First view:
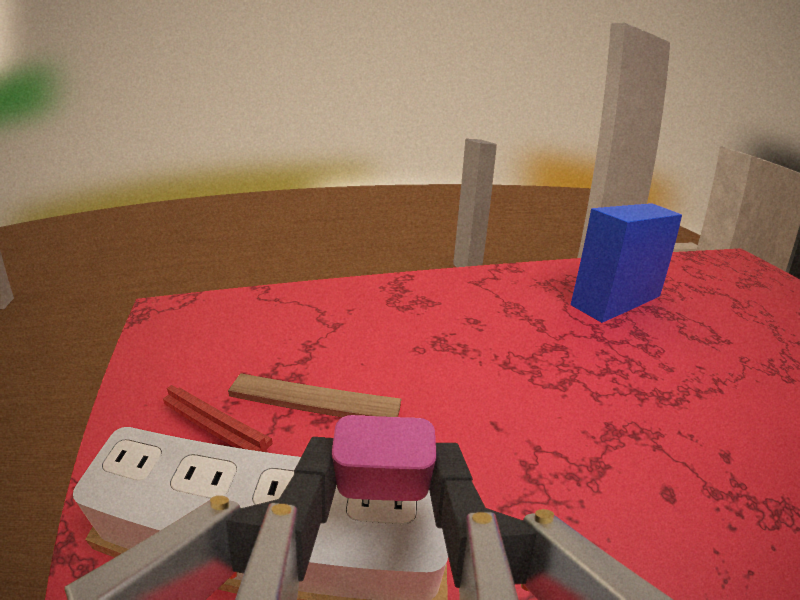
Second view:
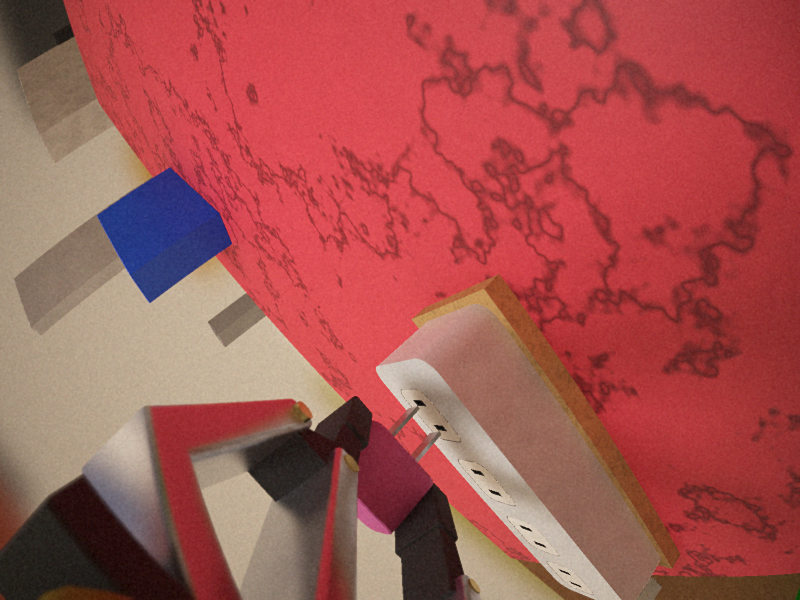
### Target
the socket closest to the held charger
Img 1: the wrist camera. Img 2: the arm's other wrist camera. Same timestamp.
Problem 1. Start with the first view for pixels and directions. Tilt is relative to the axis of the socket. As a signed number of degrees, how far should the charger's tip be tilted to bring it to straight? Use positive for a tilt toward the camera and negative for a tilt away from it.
+11°

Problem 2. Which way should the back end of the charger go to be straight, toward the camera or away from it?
Away from the camera, by 11°.

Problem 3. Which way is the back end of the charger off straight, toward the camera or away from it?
Toward the camera, by 11°.

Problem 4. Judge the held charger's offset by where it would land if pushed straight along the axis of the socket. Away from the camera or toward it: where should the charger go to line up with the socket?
Away from it
